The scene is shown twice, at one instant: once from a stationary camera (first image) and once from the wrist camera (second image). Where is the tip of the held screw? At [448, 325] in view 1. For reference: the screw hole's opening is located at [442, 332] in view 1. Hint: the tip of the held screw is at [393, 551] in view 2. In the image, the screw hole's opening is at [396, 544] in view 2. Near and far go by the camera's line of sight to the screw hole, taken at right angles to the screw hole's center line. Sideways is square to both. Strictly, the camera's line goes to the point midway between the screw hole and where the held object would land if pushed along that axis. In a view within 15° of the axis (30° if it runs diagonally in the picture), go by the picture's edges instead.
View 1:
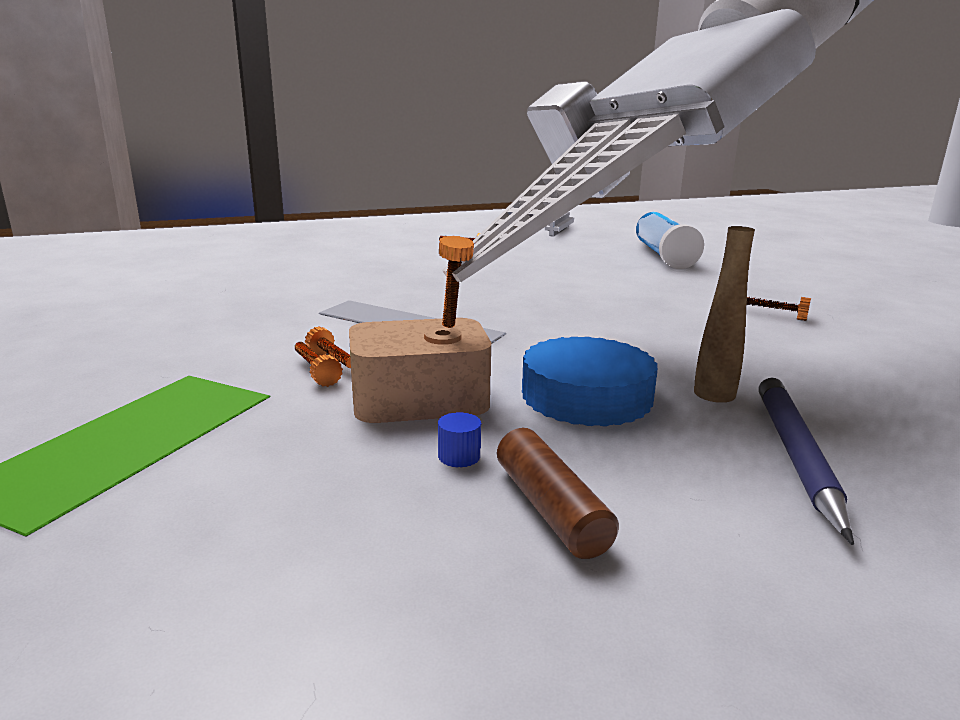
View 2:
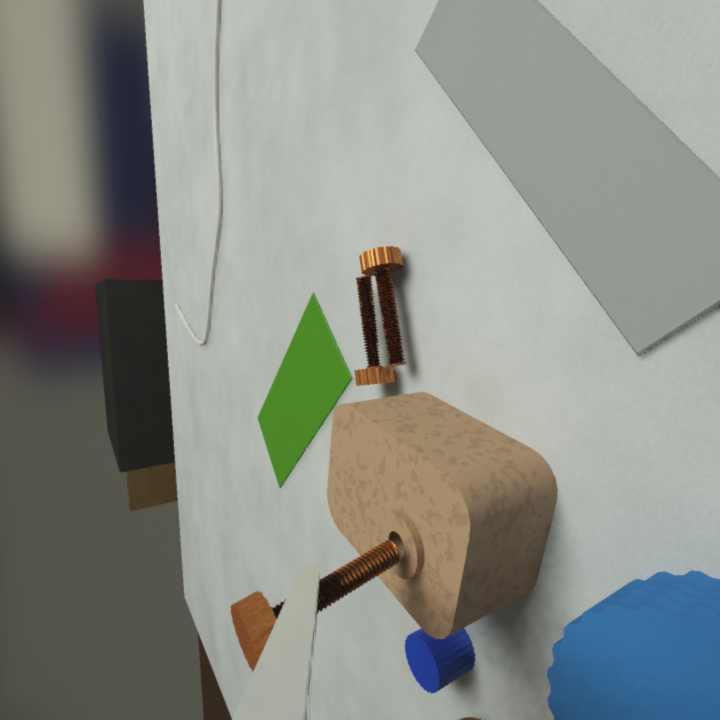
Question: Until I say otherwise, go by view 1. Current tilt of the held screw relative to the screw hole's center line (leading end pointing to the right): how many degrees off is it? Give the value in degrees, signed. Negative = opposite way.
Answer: -5
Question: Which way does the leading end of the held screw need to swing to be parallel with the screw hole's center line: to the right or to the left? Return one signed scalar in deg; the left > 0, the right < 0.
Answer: -5
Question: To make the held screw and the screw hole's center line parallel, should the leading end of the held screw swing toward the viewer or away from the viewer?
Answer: Toward
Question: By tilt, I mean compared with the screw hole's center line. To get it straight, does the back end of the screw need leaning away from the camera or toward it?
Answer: Away from the camera
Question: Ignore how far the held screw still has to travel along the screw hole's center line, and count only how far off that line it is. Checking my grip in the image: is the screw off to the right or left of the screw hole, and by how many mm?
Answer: Right, 2 mm
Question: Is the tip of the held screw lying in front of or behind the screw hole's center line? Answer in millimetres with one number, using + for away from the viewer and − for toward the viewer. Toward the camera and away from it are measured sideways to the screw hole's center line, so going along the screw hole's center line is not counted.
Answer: 2
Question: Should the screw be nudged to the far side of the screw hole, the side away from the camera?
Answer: No
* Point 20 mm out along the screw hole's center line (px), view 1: [442, 289]
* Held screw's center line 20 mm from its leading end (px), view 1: [452, 283]
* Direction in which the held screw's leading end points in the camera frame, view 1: [-0.11, 0.86, 0.50]
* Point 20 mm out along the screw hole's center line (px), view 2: [327, 570]
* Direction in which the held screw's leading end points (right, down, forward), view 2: [0.81, -0.24, 0.54]
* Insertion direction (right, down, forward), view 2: [0.84, -0.08, 0.53]
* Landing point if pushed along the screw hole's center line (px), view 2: [403, 547]
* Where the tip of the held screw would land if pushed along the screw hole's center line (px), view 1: [448, 331]
